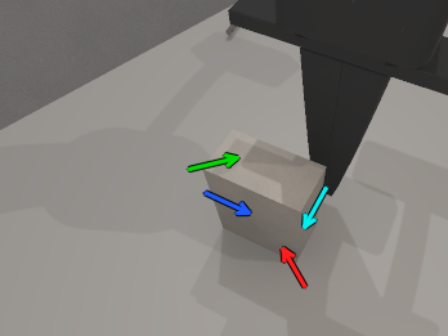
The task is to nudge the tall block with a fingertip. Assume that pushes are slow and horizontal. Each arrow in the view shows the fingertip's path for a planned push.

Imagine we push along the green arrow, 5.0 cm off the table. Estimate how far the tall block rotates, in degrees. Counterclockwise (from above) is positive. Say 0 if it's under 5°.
-13
